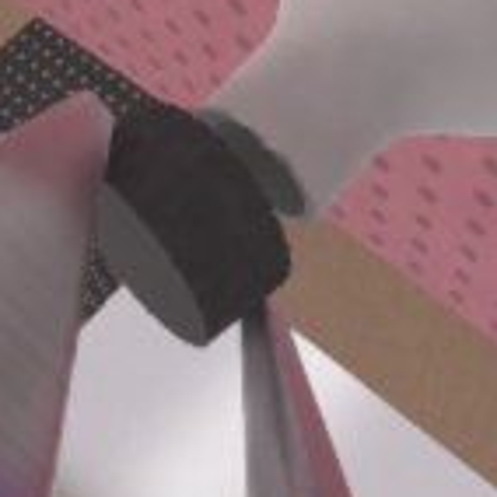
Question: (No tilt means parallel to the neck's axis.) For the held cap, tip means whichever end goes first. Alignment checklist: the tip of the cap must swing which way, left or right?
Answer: left

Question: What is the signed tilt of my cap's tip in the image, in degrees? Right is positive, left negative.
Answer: 8°

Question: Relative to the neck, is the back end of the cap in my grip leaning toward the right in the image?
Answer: No

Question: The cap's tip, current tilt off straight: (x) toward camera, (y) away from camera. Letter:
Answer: y

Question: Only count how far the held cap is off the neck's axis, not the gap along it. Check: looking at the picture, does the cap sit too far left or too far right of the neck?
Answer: Too far left

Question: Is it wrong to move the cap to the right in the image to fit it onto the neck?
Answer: No

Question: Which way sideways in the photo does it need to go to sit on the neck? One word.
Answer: right
